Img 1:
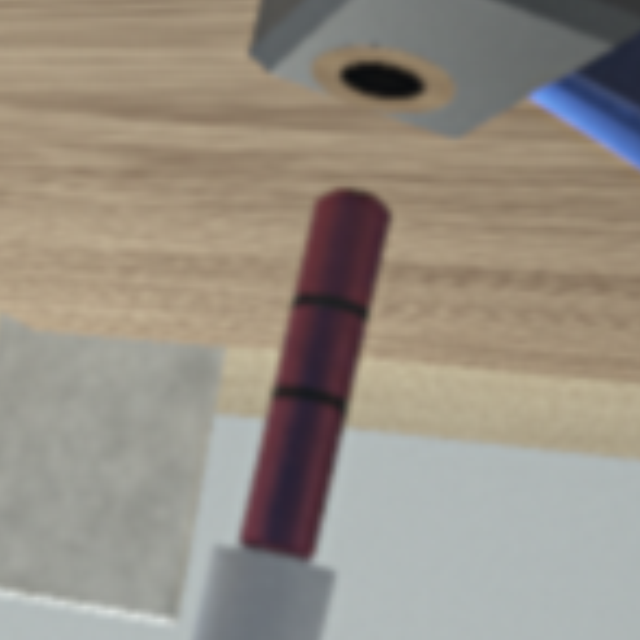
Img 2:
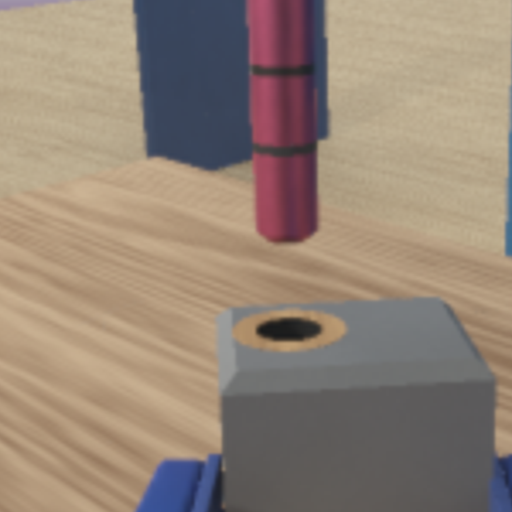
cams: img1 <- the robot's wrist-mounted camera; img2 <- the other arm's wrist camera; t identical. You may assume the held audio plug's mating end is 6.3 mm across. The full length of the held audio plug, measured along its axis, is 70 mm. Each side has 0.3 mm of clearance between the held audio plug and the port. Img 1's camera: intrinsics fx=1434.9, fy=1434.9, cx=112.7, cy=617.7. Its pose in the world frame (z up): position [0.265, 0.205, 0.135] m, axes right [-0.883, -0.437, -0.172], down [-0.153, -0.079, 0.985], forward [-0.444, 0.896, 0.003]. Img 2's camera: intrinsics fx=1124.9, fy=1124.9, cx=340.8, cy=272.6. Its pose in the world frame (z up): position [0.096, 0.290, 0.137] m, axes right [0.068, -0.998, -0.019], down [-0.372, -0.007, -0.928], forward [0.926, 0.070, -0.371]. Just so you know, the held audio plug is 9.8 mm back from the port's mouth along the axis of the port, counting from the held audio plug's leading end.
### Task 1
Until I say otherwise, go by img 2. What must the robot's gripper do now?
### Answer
It's lined up and straight, so push it straight in.
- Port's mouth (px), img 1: (382, 80)
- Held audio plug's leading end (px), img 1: (355, 198)
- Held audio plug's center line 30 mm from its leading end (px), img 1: (273, 560)
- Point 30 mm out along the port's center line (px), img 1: (300, 440)
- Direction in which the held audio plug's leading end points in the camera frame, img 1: [0.22, -0.97, 0.03]
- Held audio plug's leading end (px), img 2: (287, 237)
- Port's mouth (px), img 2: (289, 329)
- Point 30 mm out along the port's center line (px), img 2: (281, 33)
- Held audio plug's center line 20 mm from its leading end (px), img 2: (282, 35)
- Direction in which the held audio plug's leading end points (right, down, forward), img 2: [0.01, 0.95, 0.31]
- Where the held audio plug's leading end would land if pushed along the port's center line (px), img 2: (289, 329)
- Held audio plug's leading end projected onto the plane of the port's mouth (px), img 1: (382, 80)
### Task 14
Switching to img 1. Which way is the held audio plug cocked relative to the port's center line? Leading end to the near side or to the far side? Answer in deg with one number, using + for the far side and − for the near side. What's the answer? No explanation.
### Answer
0
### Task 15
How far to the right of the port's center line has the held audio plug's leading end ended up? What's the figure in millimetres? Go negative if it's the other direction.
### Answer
0.0
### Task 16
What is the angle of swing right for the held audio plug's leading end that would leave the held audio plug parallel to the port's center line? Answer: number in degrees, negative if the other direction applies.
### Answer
0
